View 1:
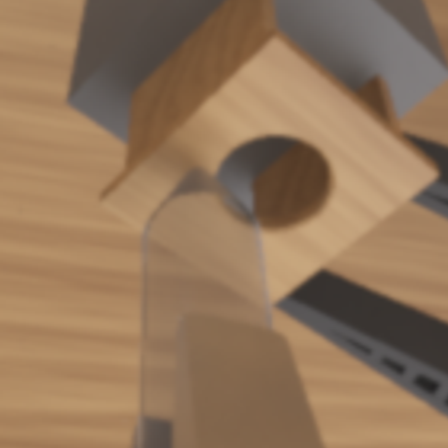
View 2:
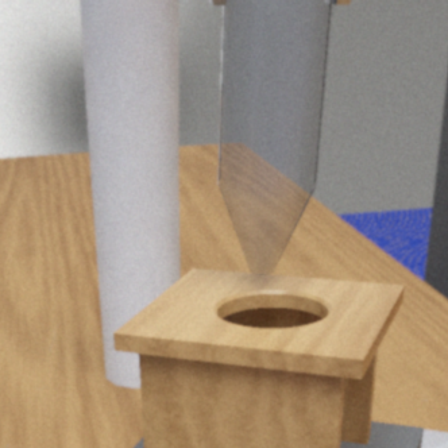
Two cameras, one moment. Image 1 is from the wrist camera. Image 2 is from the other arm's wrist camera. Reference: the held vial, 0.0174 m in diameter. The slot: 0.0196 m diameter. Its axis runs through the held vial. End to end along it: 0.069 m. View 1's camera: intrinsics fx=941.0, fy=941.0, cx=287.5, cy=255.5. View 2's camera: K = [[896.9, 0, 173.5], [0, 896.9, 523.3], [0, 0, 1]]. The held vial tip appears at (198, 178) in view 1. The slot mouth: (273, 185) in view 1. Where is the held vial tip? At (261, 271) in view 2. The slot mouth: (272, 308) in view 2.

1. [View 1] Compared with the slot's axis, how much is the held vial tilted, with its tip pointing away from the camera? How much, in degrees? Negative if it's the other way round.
2
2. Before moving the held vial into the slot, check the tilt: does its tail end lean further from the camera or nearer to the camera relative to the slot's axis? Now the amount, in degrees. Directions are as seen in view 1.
Nearer, 2 degrees
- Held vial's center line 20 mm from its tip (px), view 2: (268, 157)
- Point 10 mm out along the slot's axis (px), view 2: (273, 251)
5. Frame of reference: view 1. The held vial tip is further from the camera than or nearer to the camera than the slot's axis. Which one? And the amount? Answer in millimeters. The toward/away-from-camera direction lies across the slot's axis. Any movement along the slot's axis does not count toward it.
Nearer, 4.4 mm
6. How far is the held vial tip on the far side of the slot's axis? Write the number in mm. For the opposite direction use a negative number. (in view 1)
-4.4
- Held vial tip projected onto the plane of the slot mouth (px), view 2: (261, 286)
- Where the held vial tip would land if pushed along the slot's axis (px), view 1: (198, 167)
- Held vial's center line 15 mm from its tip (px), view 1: (201, 237)
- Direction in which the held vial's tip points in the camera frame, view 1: [-0.10, -0.65, 0.76]
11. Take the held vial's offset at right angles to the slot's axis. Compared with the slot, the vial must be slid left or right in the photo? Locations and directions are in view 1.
Right
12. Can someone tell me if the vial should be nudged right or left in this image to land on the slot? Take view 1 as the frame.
It should be nudged right.
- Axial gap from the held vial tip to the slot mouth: 2.8 mm
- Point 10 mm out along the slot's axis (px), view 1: (277, 224)
